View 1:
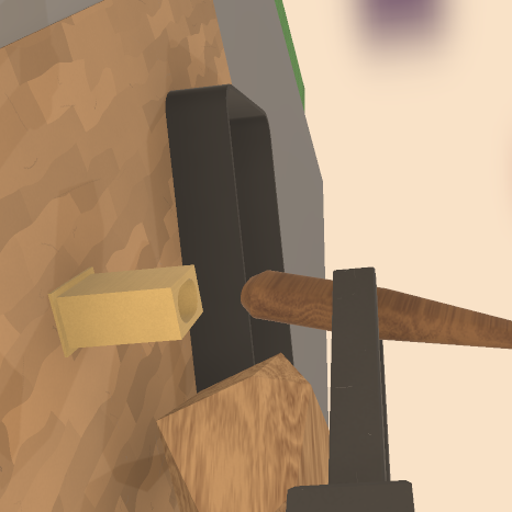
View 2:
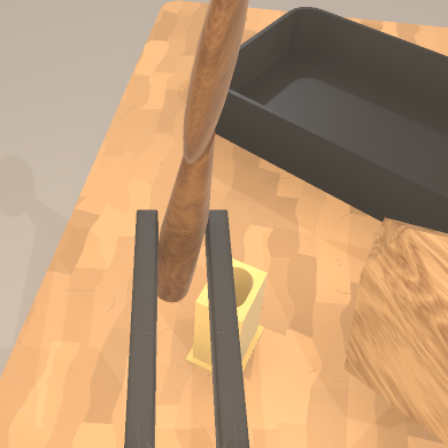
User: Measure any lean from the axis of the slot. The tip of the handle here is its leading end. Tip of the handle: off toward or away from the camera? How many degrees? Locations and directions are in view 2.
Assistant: Away, 14°

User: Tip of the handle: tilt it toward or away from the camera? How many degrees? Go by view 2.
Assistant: Toward, 14°

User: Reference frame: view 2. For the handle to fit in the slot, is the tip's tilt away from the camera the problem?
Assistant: Yes

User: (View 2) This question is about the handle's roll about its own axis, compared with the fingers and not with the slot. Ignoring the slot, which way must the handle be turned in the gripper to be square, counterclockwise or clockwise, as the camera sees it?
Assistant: It must be turned counterclockwise in the gripper.

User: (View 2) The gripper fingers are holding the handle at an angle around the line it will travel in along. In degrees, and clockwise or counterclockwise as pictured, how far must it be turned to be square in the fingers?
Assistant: 18 degrees, counterclockwise

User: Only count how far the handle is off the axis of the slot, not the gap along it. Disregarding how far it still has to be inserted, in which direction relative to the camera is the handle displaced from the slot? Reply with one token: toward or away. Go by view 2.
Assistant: toward

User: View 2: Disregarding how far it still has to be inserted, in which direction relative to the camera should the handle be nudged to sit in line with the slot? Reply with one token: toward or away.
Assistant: away

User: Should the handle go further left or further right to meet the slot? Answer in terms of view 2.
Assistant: right

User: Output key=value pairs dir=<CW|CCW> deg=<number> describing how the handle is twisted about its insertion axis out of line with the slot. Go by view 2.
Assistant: dir=CCW deg=11

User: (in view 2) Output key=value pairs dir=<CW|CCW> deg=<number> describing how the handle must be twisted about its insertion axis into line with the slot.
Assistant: dir=CW deg=11

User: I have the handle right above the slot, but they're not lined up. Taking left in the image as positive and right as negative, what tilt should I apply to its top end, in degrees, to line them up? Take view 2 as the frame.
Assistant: 5°

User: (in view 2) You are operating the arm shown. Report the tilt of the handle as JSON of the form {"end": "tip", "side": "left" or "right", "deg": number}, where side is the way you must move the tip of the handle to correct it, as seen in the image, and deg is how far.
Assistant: {"end": "tip", "side": "right", "deg": 5}
